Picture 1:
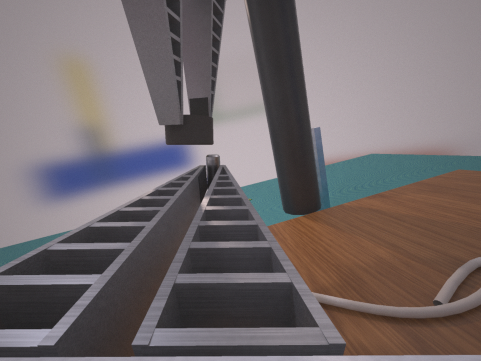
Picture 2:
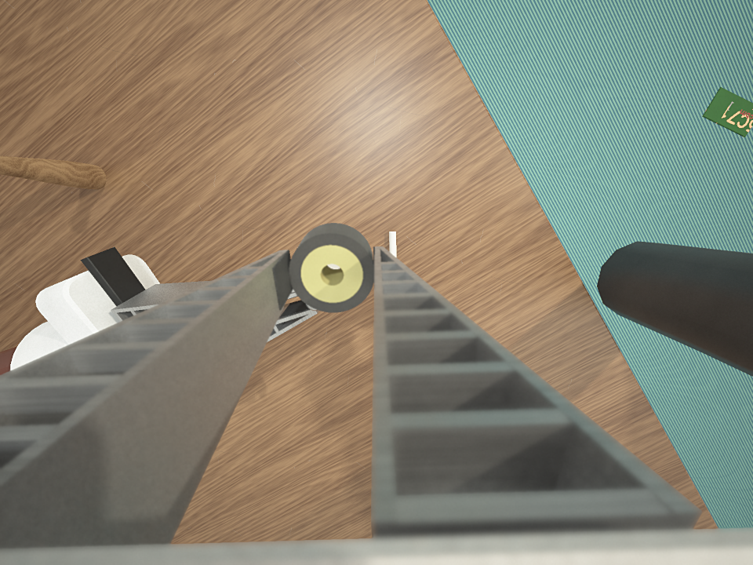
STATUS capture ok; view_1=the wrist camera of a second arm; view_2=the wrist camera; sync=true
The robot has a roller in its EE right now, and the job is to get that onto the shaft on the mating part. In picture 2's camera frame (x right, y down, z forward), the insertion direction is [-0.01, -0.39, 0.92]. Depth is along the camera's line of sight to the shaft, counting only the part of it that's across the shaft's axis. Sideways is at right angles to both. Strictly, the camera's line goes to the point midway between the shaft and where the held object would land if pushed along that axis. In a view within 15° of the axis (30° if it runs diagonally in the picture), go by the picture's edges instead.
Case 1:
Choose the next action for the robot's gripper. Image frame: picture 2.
Tilt the roller's back end 2 deg left, pivoting on its leading end. Move the roller 0.21 cm left and 2.98 cm farther from the camera. Then slide it straight on.

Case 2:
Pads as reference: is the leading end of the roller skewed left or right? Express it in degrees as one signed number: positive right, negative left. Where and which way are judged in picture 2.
-3
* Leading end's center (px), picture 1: x=190, y=144
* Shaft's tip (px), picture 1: x=212, y=154
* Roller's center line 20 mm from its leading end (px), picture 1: x=189, y=118
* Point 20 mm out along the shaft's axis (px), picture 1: x=211, y=124
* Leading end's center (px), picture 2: x=335, y=259
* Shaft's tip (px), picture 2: x=314, y=303
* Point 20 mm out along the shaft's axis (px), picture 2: x=307, y=322
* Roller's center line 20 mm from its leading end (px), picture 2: x=332, y=274
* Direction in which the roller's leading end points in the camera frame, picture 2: [-0.05, -0.39, 0.92]
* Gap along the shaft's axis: 0.60 cm
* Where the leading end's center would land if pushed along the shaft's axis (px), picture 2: x=336, y=255
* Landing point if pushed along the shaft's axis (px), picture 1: x=190, y=152

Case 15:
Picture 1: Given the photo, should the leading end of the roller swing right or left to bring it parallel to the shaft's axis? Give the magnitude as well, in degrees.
Right, 1 deg

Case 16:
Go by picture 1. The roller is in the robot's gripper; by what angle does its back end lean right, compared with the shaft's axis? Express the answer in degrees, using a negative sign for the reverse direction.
1
